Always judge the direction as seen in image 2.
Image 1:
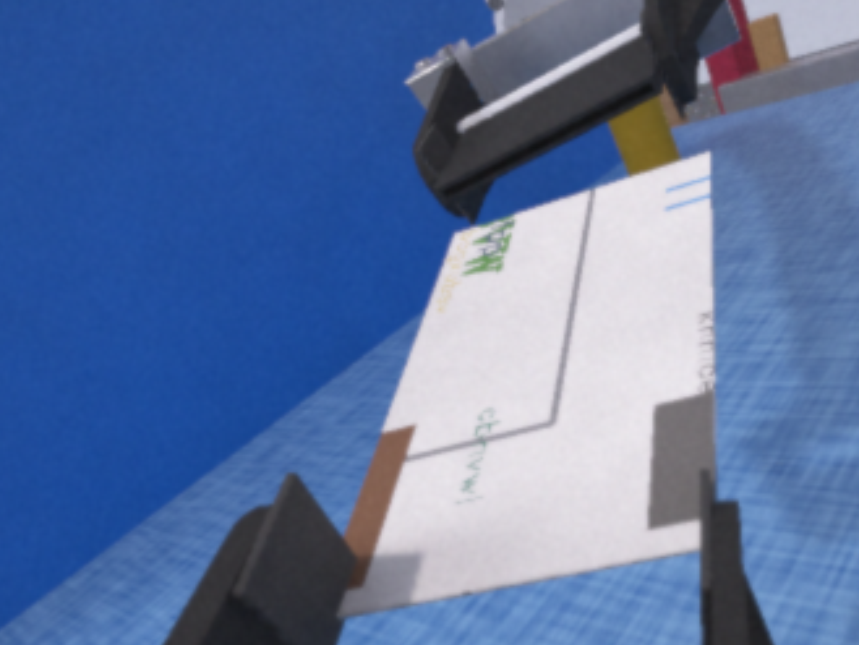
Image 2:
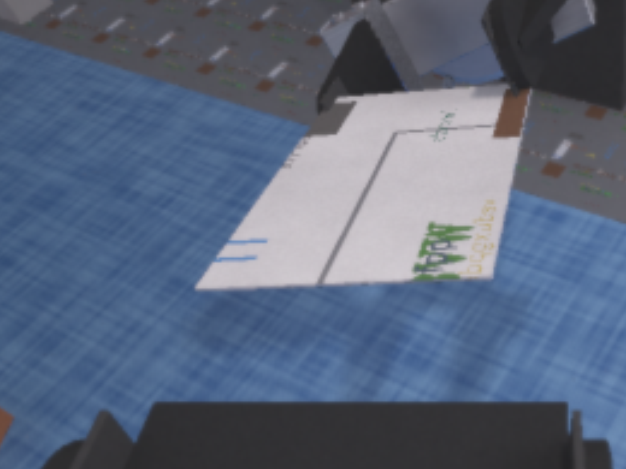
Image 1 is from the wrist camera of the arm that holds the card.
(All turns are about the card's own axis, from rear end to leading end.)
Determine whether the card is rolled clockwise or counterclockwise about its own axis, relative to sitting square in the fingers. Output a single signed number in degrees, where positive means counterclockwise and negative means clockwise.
-18
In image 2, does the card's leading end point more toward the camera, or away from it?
toward
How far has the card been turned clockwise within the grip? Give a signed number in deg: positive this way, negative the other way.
18
